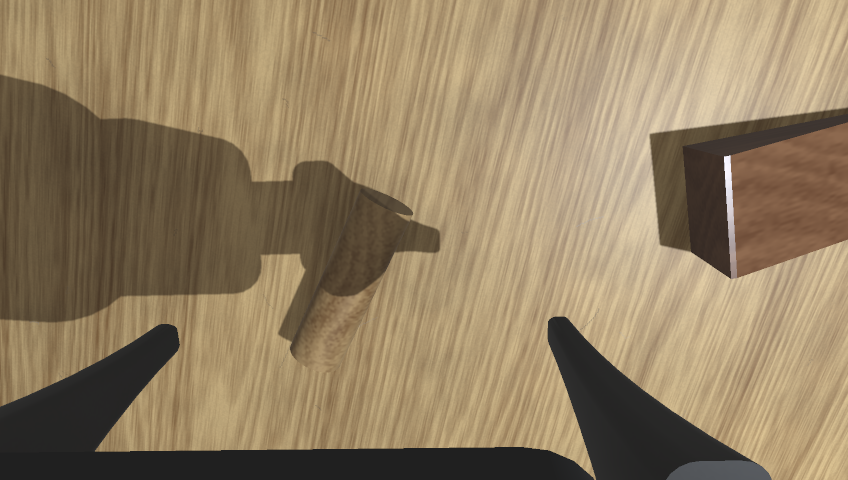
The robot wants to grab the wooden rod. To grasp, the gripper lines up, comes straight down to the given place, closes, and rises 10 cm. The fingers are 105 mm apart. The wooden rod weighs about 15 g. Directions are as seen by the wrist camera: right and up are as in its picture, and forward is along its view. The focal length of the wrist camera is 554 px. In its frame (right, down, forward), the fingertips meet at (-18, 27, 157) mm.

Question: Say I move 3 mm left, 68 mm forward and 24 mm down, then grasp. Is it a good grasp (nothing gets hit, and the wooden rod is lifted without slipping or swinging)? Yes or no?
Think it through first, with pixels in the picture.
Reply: Open fingertips: (244, 366) and (501, 362)
Their height above the table: 10 mm
Way in: clear.
The fingers overlap it by 11 mm from their tips.
They only catch its edge, so the first finger pushes it aside.
Answer: No

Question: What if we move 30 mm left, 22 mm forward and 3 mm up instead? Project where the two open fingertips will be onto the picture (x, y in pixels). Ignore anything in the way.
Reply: (115, 314) and (437, 308)

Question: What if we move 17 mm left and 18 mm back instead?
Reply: (80, 349) and (496, 342)

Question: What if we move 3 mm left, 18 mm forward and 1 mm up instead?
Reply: (194, 323) and (526, 316)

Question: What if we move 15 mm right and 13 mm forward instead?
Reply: (245, 329) and (588, 323)

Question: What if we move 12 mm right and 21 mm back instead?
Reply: (189, 351) and (616, 344)

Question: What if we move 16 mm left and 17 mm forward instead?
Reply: (152, 326) and (484, 320)

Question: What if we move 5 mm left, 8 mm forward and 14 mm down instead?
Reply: (173, 378) and (524, 372)
